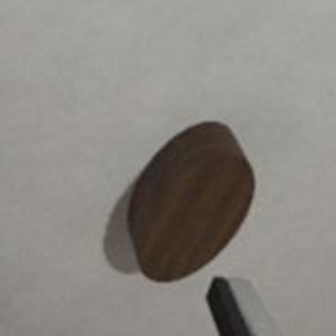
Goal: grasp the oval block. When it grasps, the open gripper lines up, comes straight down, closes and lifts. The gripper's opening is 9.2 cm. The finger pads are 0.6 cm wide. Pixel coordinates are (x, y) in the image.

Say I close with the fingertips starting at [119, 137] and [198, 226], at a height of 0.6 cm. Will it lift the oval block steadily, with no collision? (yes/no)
no
